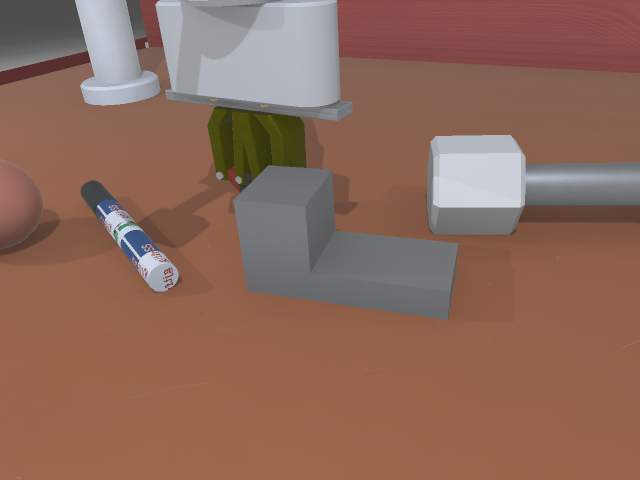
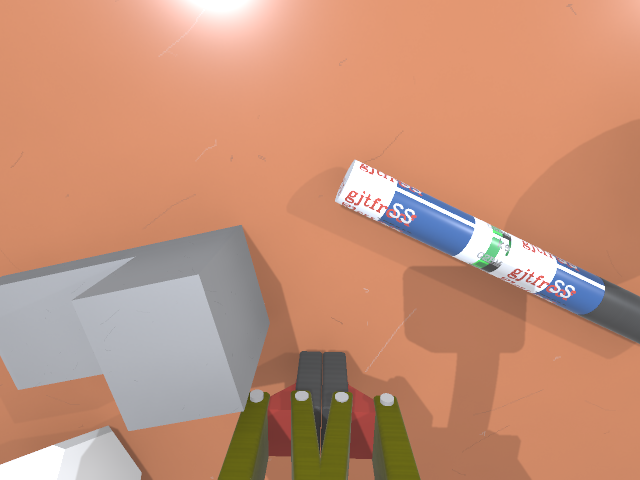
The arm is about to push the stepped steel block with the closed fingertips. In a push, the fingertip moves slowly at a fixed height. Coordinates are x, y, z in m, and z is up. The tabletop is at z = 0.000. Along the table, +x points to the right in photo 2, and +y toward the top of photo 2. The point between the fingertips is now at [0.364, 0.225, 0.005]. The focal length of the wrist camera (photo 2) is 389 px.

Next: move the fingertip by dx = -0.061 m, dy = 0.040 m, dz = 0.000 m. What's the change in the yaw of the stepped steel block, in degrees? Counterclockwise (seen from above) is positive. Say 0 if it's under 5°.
20

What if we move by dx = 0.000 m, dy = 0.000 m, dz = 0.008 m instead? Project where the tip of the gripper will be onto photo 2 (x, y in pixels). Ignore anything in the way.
[321, 386]
